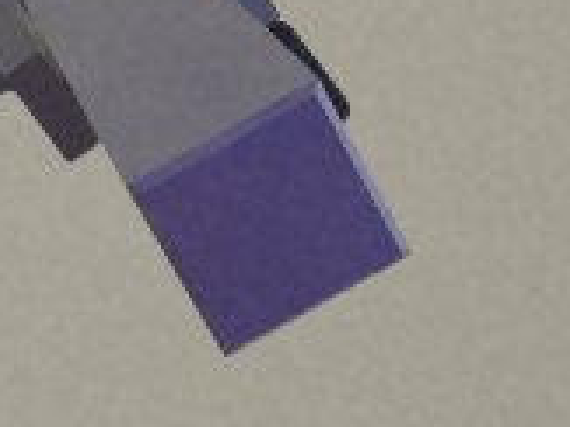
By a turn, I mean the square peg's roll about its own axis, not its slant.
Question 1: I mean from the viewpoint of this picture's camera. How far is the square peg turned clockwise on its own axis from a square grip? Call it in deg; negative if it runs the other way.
+6

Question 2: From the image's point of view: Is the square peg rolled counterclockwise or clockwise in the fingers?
clockwise
